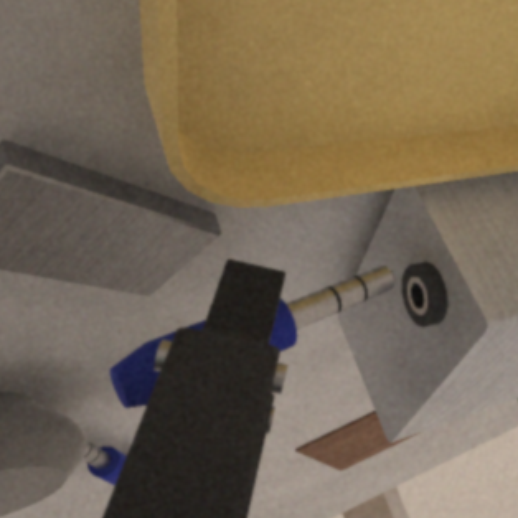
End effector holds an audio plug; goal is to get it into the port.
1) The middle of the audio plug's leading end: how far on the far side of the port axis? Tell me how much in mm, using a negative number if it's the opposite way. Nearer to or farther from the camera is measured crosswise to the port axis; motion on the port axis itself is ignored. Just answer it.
-4.4
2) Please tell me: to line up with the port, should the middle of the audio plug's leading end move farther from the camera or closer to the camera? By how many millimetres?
4.4 mm farther
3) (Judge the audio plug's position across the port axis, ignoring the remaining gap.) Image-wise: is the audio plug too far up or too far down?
Too far up
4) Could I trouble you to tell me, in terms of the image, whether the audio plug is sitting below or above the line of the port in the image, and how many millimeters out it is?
Above, 6.1 mm
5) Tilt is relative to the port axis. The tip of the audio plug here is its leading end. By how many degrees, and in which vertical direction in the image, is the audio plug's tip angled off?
10° up
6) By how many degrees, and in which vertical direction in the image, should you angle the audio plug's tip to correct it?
10° down
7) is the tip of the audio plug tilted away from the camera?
yes
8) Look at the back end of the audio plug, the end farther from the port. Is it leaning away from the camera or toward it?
Toward it
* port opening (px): [417, 295]
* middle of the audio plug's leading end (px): [388, 276]
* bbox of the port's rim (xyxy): [410, 282, 424, 309]
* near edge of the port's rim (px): [424, 294]
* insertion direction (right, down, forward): [0.86, -0.16, 0.48]
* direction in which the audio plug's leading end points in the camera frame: [0.74, -0.30, 0.61]
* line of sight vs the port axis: 61 degrees
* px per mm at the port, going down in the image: 3.9
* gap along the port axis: 9.2 mm
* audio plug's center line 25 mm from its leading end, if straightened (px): [290, 295]
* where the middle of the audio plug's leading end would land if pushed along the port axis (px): [420, 270]
